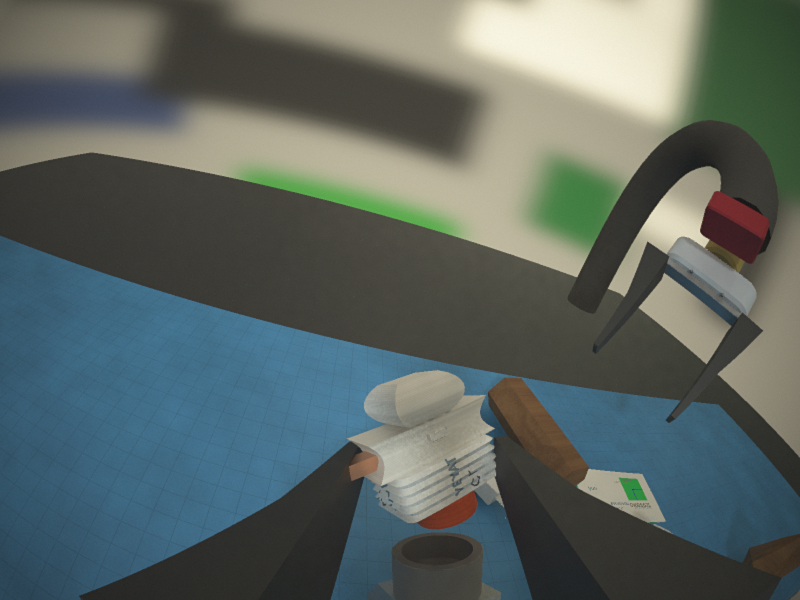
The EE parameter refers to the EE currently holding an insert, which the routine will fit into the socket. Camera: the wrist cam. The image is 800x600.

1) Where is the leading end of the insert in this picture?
(446, 512)

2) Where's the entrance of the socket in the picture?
(437, 549)

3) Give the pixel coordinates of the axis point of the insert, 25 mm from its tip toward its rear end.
(429, 454)

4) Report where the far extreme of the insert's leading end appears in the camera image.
(445, 499)

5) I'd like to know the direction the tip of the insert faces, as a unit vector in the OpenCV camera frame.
[0.27, 0.95, -0.13]

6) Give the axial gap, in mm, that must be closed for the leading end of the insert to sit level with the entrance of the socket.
13.7 mm

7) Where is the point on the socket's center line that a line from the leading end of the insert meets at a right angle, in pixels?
(436, 516)

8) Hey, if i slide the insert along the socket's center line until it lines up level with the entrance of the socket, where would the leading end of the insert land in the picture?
(447, 544)

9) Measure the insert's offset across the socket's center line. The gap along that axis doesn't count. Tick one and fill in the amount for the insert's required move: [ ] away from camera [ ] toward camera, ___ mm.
Toward camera, 4.0 mm

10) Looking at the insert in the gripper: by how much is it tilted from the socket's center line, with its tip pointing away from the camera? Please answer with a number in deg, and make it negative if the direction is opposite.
9

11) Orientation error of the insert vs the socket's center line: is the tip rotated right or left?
Right

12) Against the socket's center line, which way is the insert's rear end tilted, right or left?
Left

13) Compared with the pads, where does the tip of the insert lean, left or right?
Right

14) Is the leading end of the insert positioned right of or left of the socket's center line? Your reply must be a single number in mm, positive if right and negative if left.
3.7
